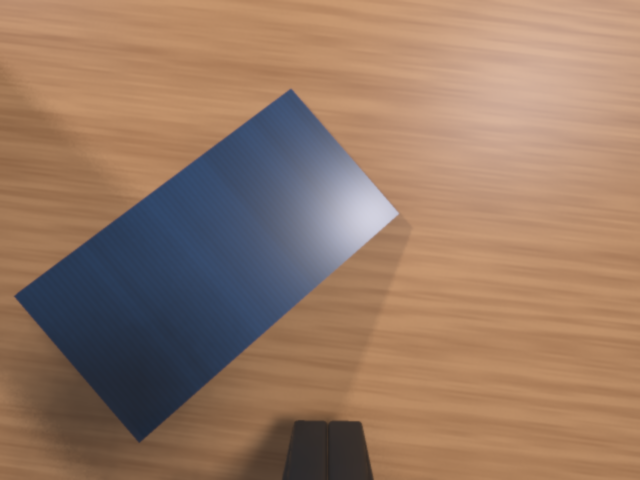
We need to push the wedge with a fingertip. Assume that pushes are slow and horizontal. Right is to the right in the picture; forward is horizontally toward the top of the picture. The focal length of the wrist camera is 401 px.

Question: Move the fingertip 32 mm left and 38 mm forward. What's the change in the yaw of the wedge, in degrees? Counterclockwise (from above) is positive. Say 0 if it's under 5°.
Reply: 0
